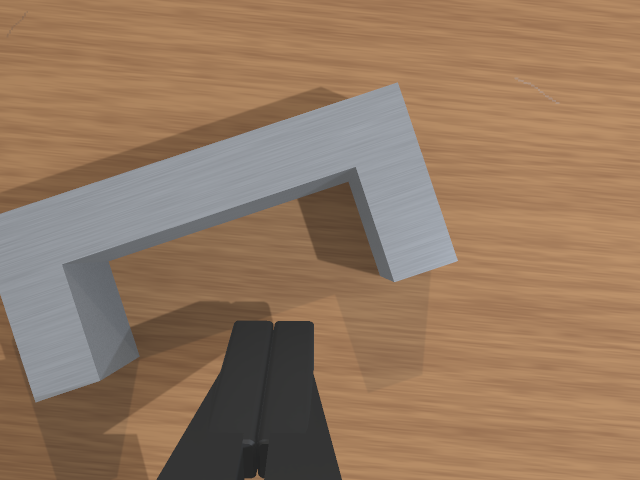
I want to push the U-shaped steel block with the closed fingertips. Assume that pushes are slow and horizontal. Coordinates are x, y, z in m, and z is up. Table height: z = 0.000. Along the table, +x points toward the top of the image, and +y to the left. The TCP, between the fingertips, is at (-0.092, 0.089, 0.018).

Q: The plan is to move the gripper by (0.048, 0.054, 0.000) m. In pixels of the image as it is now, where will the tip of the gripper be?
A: (53, 141)

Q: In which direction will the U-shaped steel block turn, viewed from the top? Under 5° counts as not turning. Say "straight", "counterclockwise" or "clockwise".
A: clockwise

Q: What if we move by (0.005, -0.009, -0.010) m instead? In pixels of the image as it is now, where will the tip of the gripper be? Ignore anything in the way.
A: (312, 310)

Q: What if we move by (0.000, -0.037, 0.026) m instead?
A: (450, 355)
